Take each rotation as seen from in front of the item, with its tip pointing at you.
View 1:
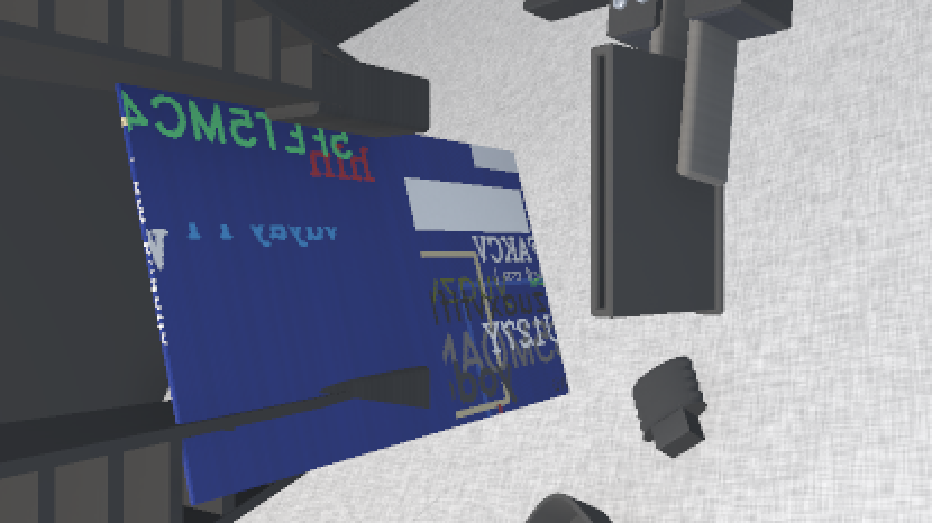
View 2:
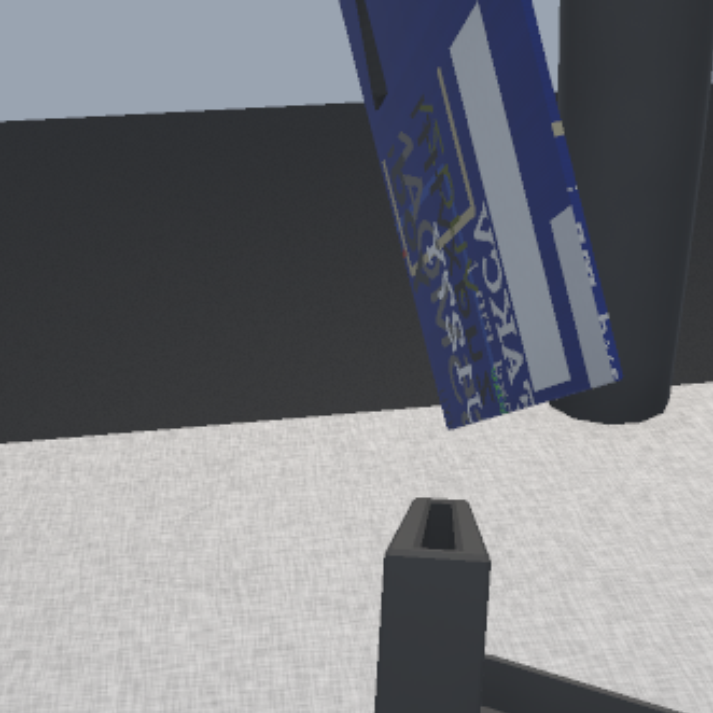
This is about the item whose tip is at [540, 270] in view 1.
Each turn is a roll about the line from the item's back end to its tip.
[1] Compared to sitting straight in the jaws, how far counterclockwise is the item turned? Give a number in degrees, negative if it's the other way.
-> -16
